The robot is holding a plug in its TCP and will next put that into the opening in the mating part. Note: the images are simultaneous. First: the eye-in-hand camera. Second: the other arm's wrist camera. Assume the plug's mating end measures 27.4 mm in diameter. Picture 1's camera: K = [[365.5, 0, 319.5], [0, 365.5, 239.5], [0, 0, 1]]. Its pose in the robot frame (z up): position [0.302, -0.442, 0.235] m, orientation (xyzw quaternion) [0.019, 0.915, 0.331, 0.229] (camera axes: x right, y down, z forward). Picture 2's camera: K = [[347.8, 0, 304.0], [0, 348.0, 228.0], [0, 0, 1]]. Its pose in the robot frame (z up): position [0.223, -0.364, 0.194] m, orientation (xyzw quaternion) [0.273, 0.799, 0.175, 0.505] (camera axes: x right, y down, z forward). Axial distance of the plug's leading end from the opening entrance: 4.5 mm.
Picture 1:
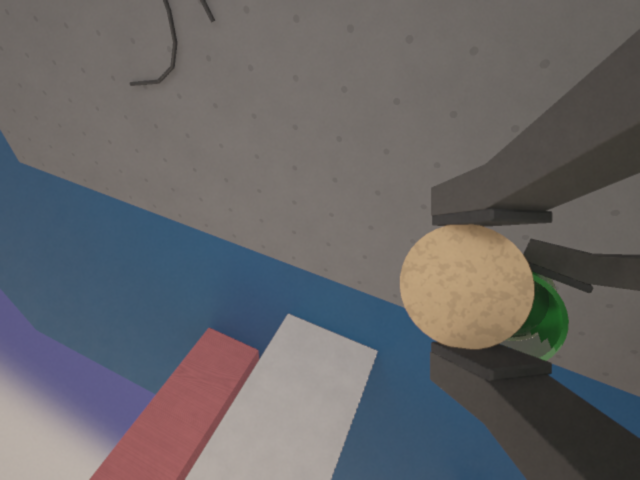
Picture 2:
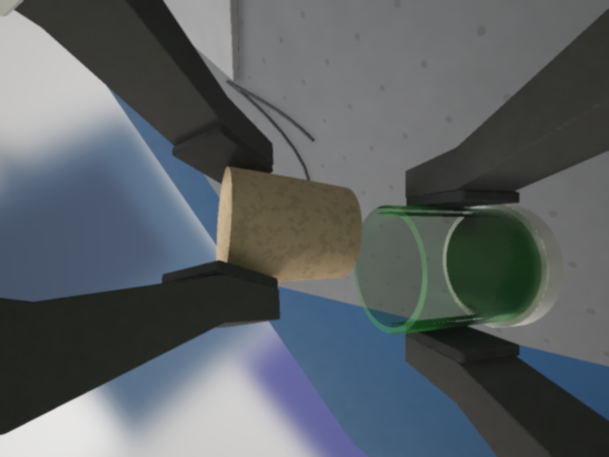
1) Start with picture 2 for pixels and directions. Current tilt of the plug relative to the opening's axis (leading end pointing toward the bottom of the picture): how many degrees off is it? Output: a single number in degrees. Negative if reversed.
3

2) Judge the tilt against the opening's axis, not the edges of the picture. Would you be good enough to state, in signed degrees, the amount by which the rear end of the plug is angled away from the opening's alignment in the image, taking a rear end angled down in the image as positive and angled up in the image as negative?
-3°

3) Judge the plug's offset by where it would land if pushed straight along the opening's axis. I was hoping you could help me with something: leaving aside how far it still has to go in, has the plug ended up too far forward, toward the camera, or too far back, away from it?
back

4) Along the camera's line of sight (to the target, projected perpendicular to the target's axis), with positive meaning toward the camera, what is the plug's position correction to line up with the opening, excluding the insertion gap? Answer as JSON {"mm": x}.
{"mm": 14.4}

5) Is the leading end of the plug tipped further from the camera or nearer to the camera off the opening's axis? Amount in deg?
1° nearer
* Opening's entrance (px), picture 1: (509, 318)
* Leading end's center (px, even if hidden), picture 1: (471, 275)
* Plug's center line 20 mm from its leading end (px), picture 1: (466, 281)
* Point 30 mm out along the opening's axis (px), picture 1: (512, 348)
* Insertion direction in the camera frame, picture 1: [0.44, -0.05, 0.90]
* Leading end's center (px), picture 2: (340, 232)
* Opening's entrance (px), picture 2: (384, 268)
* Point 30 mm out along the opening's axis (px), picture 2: (263, 273)
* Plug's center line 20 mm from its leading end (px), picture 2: (270, 228)
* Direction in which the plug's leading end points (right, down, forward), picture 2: [0.94, 0.06, 0.33]
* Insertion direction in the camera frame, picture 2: [0.94, 0.01, 0.35]
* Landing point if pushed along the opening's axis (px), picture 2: (354, 232)
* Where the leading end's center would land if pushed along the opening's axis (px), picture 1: (472, 273)
